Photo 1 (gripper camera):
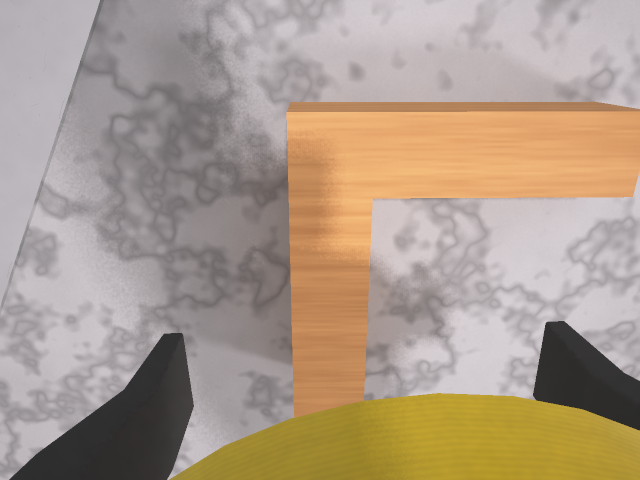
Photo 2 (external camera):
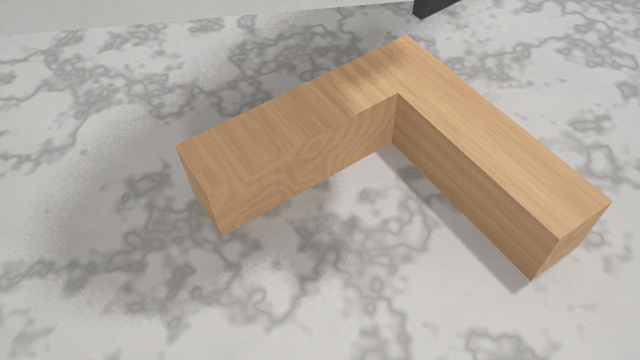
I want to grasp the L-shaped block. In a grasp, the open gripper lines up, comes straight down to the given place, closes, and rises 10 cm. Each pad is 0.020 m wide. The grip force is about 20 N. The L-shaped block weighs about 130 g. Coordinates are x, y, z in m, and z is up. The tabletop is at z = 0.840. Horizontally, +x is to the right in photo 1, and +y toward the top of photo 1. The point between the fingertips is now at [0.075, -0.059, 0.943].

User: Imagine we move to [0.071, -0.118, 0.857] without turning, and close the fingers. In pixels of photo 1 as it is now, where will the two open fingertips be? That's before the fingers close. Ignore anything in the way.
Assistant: [240, 360] and [416, 355]

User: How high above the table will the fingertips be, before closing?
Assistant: 0.017 m

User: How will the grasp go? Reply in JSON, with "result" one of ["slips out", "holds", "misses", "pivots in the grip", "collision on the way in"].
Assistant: {"result": "holds"}

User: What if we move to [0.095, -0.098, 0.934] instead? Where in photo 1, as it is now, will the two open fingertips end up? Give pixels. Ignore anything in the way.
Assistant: [287, 470] and [572, 460]
